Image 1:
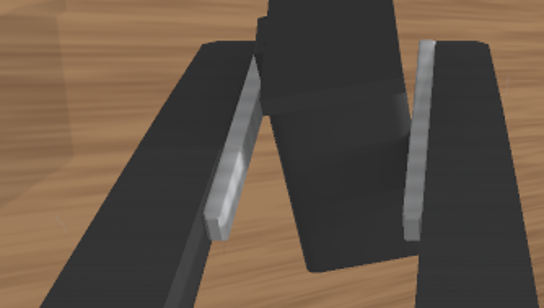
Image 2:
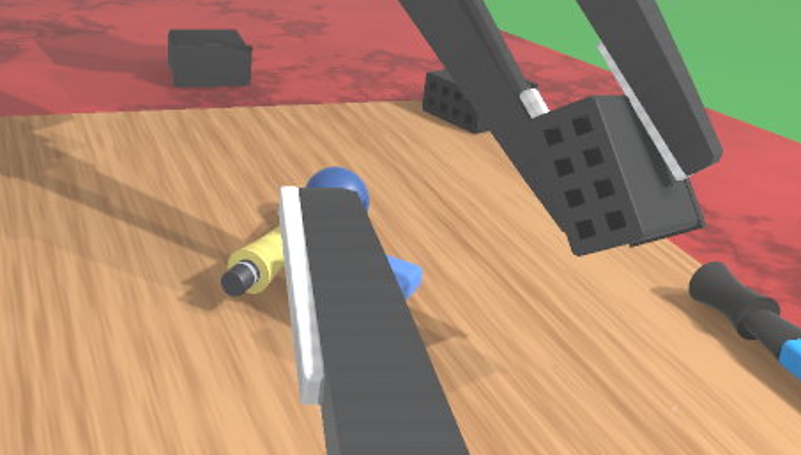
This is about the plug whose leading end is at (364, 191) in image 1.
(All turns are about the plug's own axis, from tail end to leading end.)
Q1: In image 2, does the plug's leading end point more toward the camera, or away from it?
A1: toward
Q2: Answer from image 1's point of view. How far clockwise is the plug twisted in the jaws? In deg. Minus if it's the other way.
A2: -9
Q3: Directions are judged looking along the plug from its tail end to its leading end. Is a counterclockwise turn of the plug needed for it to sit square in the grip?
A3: no
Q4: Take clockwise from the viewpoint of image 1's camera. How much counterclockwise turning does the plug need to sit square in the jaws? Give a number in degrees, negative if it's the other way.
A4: -9
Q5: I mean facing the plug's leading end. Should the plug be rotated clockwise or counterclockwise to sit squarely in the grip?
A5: counterclockwise
